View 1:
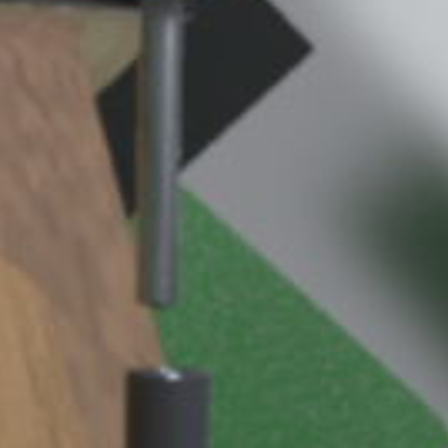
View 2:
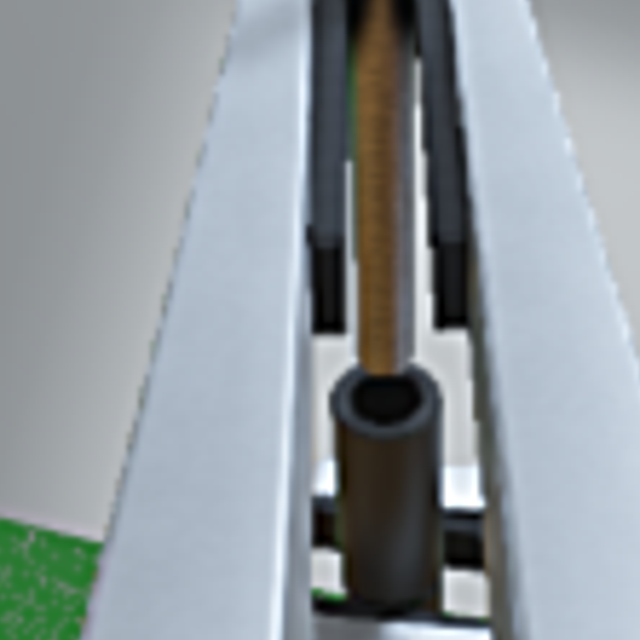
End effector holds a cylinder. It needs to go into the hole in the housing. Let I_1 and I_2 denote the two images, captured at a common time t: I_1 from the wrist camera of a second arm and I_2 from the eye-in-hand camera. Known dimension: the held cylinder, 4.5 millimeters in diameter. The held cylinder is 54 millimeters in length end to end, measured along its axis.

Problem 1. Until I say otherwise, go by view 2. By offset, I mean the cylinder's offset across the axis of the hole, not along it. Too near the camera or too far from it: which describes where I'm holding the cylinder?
Too near the camera.
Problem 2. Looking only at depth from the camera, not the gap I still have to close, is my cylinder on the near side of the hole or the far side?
It's on the near side.
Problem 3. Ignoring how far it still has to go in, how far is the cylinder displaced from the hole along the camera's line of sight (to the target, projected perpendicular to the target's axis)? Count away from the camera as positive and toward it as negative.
-1.4 mm
